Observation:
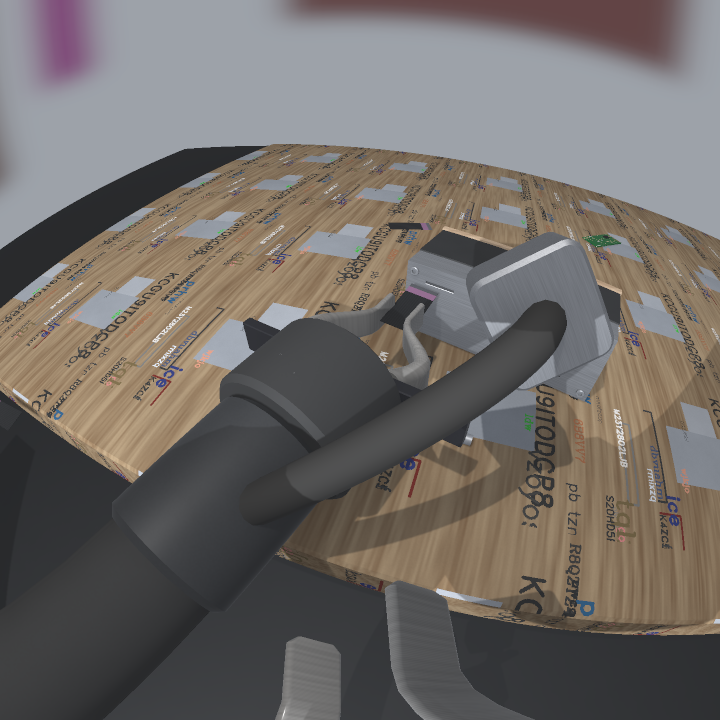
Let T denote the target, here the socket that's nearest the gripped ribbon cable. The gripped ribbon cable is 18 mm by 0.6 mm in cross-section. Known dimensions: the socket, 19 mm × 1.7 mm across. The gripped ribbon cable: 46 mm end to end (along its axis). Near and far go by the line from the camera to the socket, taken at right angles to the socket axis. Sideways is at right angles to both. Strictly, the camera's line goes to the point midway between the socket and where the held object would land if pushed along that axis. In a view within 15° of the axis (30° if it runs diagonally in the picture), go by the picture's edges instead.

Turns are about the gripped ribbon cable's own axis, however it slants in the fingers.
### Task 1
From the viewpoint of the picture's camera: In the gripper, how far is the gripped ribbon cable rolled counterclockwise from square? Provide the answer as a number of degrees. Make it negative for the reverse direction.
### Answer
-7
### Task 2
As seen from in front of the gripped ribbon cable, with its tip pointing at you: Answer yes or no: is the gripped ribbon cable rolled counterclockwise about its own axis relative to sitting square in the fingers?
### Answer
yes
